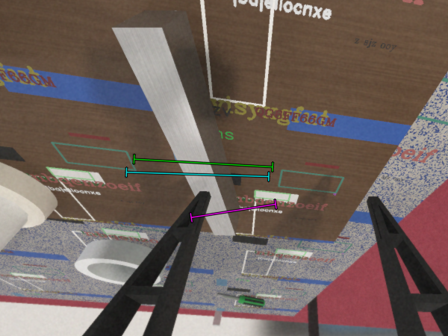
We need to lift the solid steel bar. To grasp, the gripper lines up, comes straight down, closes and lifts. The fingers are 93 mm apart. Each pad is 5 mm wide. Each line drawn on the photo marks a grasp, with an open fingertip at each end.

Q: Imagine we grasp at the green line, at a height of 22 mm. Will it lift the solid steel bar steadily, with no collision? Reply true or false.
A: true
